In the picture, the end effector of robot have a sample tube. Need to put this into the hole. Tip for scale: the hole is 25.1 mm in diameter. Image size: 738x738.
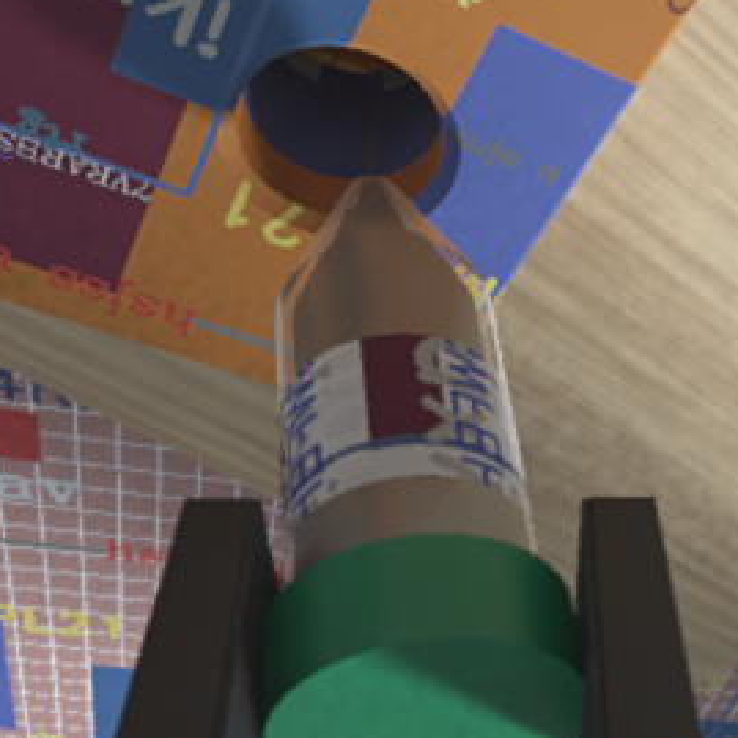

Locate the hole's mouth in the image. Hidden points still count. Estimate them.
x=340, y=146
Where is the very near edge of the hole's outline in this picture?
x=347, y=57
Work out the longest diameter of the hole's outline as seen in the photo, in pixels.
212 px
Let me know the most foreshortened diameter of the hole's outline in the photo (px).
167 px
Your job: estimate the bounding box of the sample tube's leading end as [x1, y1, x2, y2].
[346, 174, 396, 214]
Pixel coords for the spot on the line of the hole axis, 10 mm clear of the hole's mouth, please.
x=334, y=199
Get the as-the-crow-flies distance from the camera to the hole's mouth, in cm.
17.5 cm
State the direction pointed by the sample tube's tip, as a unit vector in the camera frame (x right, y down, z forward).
[-0.18, -0.78, 0.61]
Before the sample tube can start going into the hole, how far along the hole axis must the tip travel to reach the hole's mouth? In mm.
1.5 mm
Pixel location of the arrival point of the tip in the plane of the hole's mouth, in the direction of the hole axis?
x=372, y=187
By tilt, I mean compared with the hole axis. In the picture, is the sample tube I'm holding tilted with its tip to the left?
Yes
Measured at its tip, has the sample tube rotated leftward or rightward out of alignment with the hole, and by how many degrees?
Leftward, 7°
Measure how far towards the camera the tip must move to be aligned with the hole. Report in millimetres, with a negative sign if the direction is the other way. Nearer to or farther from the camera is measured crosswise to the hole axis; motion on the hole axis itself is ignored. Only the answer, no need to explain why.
5.5
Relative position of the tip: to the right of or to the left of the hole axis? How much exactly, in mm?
right, 4.3 mm
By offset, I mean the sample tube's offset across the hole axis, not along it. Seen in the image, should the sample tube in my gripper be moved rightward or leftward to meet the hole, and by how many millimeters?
Leftward, 4.3 mm
